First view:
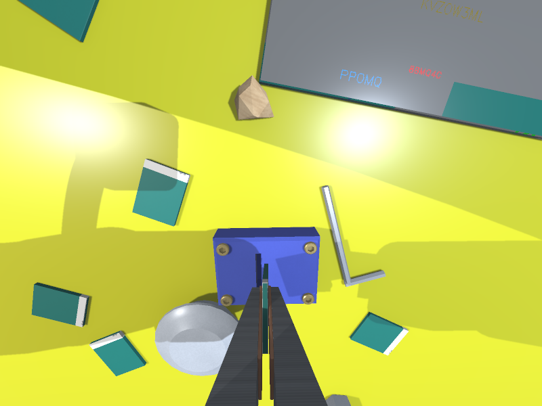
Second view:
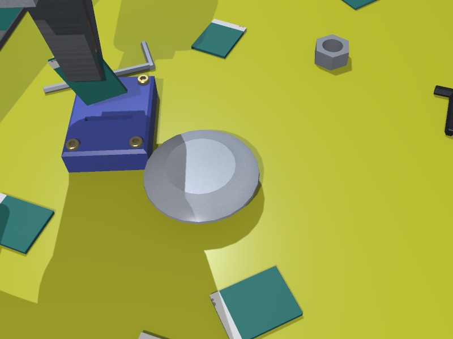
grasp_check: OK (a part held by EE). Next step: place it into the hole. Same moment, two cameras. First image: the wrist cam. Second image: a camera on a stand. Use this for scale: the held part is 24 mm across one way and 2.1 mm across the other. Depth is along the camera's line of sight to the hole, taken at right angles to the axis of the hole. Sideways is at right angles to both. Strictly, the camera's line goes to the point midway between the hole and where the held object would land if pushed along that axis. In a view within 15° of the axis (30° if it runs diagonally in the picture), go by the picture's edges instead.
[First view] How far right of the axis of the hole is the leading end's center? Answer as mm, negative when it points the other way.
4.1

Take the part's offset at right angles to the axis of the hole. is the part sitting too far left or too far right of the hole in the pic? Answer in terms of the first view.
too far right

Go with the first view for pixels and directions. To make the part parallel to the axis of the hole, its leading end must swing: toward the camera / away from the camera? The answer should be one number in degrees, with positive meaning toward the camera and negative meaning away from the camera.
20

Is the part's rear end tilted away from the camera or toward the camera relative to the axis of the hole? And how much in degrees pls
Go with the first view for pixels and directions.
20° toward

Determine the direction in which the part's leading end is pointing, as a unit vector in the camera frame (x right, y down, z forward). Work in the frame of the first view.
[0.01, 0.09, 1.00]

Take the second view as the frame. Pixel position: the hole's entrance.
(108, 117)

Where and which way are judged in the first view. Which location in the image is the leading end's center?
(266, 287)

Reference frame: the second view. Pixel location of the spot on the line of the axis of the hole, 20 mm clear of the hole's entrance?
(99, 89)

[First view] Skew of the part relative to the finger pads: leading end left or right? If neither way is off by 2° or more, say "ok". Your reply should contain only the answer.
ok

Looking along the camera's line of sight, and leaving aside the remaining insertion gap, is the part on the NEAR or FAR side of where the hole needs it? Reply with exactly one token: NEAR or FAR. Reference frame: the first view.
FAR

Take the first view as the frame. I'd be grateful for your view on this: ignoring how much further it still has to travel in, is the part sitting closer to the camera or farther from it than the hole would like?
farther

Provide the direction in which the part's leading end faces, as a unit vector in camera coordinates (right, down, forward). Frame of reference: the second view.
[0.38, 0.54, 0.75]

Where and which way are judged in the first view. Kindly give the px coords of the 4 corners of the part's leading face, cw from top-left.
(264, 263), (268, 263), (268, 312), (264, 312)

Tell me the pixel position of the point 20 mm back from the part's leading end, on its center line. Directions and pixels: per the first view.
(265, 304)

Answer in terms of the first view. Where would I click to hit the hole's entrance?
(258, 273)

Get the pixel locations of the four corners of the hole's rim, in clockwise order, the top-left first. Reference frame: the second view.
(85, 116), (132, 114), (132, 119), (84, 120)

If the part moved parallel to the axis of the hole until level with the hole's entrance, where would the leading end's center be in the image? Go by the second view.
(111, 112)

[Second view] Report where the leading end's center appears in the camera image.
(107, 98)

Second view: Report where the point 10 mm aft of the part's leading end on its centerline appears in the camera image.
(96, 84)

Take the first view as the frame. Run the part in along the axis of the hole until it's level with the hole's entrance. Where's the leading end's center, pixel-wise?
(266, 275)

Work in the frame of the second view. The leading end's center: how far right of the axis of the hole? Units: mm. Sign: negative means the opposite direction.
2.3
